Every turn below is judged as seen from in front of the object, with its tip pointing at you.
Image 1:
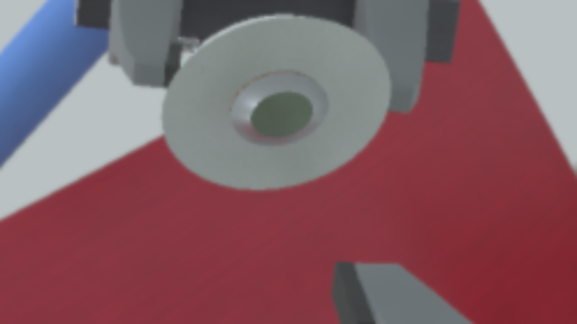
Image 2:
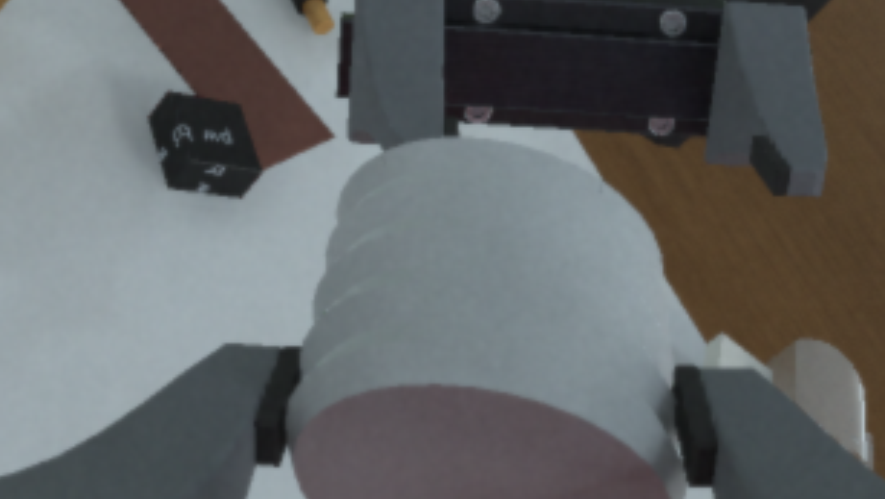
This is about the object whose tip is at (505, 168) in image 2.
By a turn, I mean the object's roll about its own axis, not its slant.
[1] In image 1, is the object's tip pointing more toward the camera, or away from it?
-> Toward

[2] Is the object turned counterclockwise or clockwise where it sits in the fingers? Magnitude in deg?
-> 20° counterclockwise
